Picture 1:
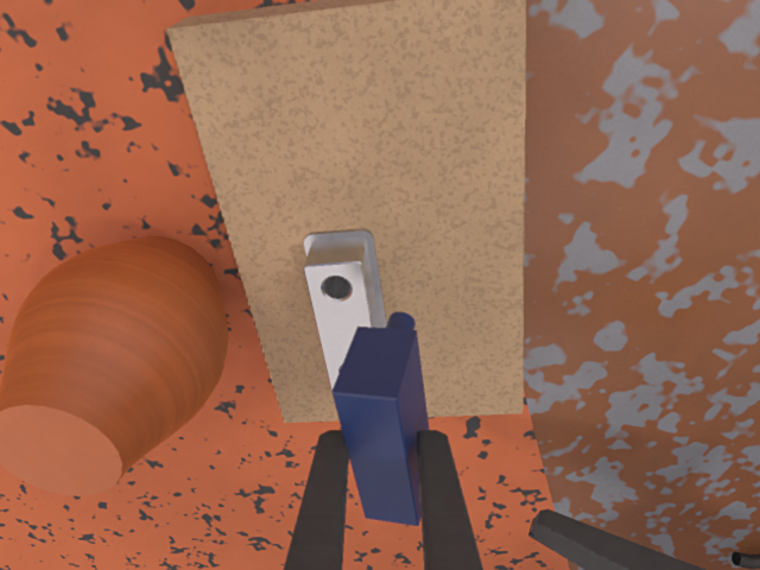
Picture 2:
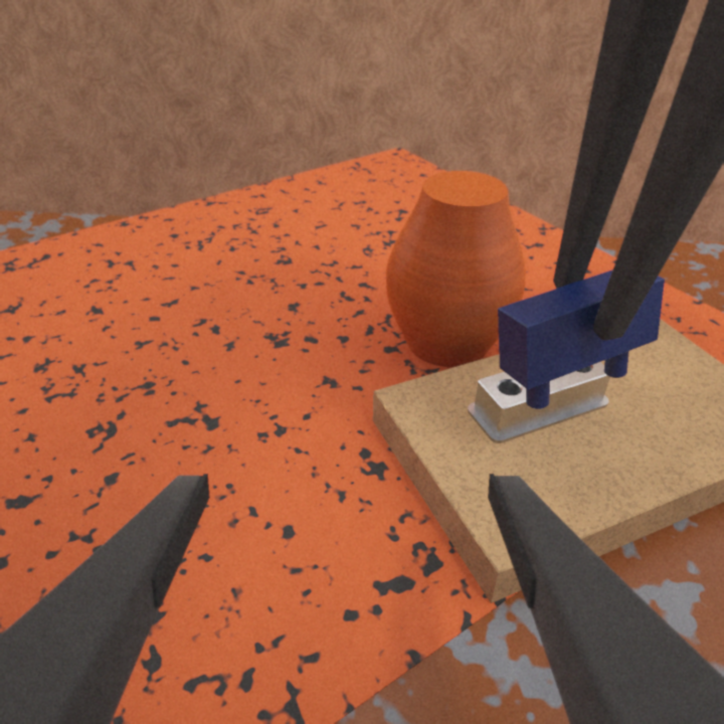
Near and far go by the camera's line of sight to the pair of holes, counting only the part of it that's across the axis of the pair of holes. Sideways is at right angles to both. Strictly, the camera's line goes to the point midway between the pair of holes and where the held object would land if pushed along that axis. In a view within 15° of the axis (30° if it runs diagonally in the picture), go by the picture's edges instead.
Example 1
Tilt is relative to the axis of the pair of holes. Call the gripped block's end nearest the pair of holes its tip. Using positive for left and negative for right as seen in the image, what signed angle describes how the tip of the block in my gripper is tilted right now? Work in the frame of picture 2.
-11°
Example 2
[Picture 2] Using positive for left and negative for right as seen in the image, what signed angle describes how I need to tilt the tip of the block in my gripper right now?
11°
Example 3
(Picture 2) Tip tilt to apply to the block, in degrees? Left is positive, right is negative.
+11°
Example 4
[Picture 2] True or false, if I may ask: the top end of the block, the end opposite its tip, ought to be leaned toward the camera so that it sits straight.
True
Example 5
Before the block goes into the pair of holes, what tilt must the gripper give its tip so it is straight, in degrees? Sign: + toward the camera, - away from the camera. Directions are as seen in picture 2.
-4°
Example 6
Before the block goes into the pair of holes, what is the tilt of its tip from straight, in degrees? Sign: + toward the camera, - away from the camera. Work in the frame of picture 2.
+4°
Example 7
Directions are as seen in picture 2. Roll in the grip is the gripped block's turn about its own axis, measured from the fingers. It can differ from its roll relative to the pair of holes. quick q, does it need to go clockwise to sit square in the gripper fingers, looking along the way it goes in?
yes
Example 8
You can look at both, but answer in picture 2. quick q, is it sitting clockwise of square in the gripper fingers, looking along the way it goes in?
no
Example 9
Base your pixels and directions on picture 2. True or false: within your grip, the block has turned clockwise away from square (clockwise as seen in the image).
False
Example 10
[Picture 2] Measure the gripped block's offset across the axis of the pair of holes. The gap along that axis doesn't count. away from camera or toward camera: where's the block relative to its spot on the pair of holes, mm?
toward camera, 14.7 mm
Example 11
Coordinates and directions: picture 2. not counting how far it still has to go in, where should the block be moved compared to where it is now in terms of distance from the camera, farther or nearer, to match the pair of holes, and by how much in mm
farther, 14.7 mm
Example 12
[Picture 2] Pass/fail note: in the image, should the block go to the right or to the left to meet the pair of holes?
To the left
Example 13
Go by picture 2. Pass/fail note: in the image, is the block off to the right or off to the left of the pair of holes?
Off to the right
